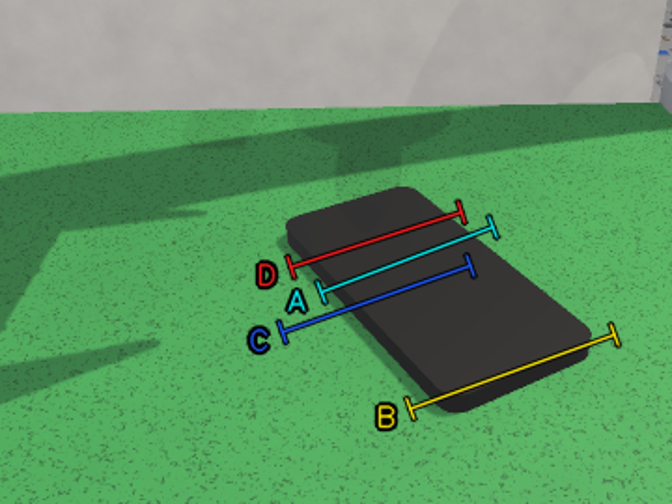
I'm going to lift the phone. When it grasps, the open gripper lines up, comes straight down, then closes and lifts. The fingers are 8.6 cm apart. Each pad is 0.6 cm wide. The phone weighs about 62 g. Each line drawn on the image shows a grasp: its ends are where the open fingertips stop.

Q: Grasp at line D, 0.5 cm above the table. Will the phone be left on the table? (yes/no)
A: no
